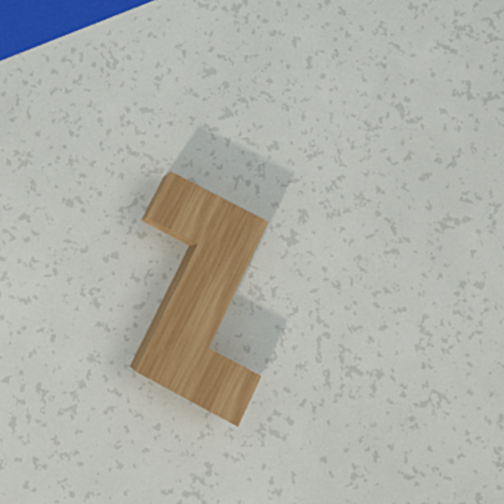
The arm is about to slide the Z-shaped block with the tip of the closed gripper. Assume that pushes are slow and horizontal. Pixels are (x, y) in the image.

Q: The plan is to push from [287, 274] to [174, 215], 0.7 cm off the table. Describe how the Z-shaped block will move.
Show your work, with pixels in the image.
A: In the image, it goes mostly left.
The center of mass is at [198, 294].
The push's line passes above the center of mass.
Pushing left, above the center of mass, turns it counterclockwise.
Answer: It slides, and turns counterclockwise by about 45° (seen from above).
